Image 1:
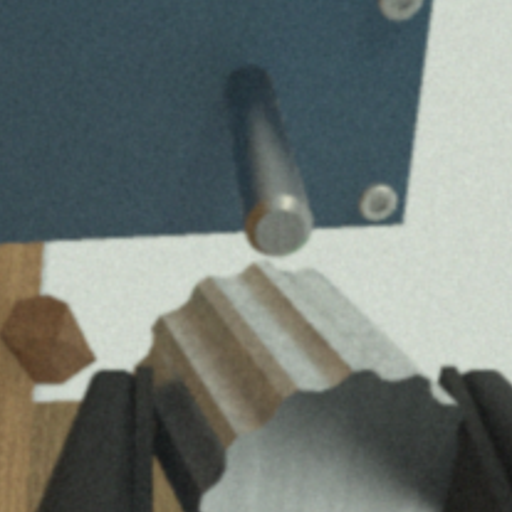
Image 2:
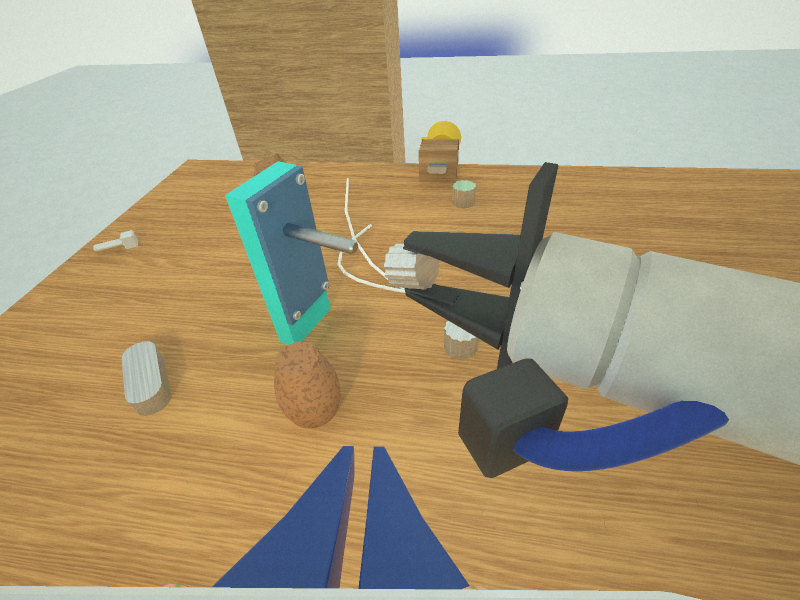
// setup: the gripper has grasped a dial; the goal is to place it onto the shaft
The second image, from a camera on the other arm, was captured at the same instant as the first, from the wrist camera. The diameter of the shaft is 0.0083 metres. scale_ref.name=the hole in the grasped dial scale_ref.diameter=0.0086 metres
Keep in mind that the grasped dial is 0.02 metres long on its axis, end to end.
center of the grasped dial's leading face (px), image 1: (247, 371)
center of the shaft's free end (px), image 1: (280, 231)
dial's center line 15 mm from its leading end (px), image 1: (312, 460)
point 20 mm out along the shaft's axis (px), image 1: (300, 324)
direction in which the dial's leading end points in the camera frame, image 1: [-0.29, -0.55, 0.78]
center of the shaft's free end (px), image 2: (355, 247)
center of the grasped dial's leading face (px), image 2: (397, 265)
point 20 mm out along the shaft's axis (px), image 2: (386, 256)
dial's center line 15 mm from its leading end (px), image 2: (419, 266)
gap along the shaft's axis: 25.8 mm
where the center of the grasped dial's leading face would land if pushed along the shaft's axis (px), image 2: (357, 254)
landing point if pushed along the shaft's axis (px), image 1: (231, 245)
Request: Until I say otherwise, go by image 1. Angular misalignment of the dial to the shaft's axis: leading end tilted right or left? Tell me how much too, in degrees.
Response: left, 18°
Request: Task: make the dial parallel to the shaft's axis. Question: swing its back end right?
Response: no
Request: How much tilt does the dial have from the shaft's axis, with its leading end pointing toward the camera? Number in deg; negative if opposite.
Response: 0
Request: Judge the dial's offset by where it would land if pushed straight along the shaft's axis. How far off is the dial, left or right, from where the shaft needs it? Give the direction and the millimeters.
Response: 6.1 mm left
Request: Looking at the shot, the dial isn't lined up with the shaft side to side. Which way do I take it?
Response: Right
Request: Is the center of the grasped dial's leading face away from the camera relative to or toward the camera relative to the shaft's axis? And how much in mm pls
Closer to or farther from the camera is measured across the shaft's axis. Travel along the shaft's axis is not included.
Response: away, 0.4 mm
